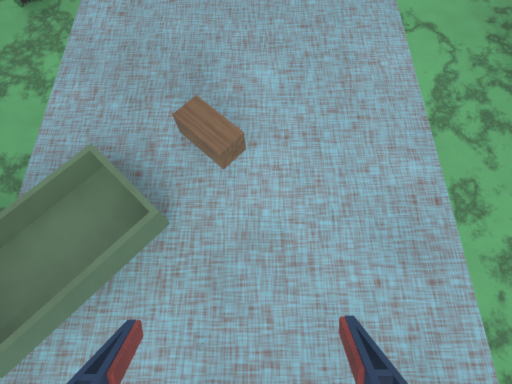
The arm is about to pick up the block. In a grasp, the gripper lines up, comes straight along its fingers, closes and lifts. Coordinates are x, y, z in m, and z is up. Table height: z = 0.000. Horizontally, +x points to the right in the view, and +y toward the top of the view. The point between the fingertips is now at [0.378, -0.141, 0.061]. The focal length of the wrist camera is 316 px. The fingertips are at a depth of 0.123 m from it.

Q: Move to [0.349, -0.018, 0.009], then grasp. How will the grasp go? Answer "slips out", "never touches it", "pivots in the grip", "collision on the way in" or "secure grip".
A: secure grip

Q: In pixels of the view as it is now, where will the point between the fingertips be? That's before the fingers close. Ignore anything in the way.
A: [207, 134]

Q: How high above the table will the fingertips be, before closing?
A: 0.009 m

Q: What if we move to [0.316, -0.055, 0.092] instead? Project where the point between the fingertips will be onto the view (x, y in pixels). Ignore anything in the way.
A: [89, 98]
